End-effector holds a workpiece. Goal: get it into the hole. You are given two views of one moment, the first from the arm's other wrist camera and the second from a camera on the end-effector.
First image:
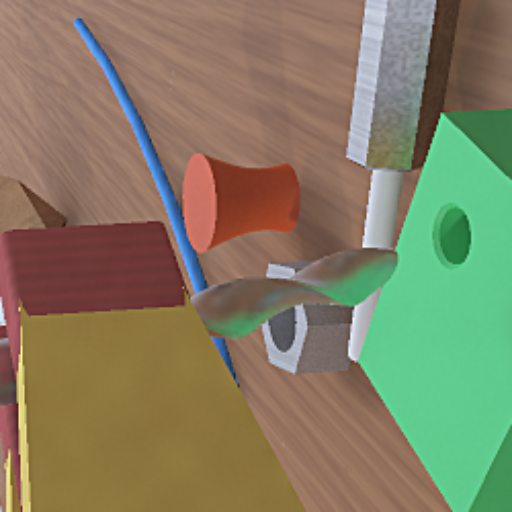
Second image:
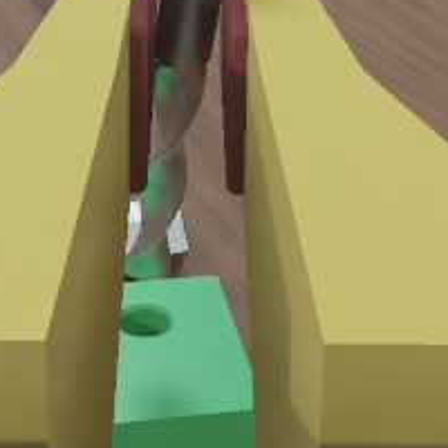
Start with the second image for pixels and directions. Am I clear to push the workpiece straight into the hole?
Not yet. Tilt the workpiece's back end 6° to the left and 19° further from the camera, pivoting on its leading end. Shift the workpiece 4.5 mm further from the camera. Then push it straight in.
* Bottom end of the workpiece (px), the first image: (382, 269)
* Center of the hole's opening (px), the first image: (451, 236)
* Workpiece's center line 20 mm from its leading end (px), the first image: (238, 308)
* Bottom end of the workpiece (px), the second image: (144, 270)
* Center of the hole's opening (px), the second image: (145, 320)
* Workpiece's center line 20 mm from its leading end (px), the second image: (164, 153)
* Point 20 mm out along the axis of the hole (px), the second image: (145, 177)
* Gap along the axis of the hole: 9.8 mm
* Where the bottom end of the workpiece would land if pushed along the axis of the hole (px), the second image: (144, 340)
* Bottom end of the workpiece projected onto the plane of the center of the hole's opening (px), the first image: (468, 264)
